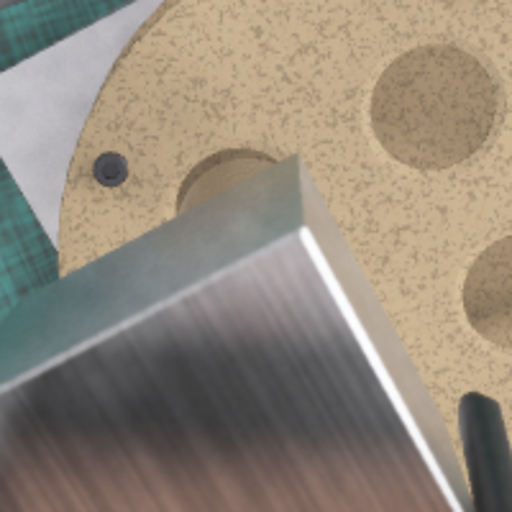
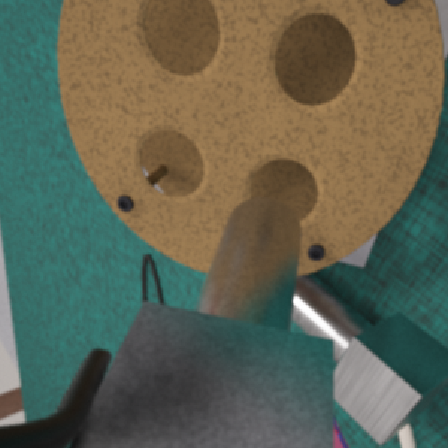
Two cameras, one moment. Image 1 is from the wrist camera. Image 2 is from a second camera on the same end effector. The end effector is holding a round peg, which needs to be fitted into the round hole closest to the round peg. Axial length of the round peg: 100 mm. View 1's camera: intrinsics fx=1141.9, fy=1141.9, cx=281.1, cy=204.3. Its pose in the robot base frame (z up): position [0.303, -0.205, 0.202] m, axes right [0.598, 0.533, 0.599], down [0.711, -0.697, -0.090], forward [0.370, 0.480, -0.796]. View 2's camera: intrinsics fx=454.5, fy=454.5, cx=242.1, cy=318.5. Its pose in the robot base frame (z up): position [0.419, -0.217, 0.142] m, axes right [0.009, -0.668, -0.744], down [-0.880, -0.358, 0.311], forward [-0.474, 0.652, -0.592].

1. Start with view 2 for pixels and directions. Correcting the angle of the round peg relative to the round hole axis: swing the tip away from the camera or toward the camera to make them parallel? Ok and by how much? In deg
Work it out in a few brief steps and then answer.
If it were straight, the round peg would be seen about 27° from end-on
It's seen about 30° from end-on
Its back end leans 30 - 27 = 3° away from the camera, so its tip points toward the camera
Answer: Away, 3°

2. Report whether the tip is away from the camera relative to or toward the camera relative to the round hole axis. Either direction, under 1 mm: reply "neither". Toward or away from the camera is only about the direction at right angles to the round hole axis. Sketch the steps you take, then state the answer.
View 2: tip at (263, 232), round hole at (283, 194)
View 1: tip at (248, 228), round hole at (238, 211)
Let g be the gap along the axis, d the offset away from view 2's camera, and s the offset to the right in view 2
s ≈ -1.2 mm
In view 2 it looks 13.3 mm out along the axis: 0.38 g + 0.93 d + 0.01 s = 13.3
In view 1 it looks 3.2 mm out along the axis: 0.24 g - 0.97 d + 0.09 s = 3.2
Solving: g = 27.0 mm, d = 3.3 mm
Answer: Away

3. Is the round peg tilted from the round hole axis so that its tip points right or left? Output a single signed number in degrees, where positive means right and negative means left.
-5
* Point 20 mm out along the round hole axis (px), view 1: (245, 238)
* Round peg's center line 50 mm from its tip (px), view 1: (238, 321)
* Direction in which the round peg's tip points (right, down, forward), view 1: [0.00, -0.22, 0.98]
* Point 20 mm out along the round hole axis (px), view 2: (274, 216)
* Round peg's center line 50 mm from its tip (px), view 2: (238, 337)
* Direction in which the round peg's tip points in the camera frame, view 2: [0.15, -0.64, 0.75]
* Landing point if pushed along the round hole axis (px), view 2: (276, 201)
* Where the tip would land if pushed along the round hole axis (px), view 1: (239, 193)

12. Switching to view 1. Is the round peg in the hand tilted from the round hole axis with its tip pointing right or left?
Right

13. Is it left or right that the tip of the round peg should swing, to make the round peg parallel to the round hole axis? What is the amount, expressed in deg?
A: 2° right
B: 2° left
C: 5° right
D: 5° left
D
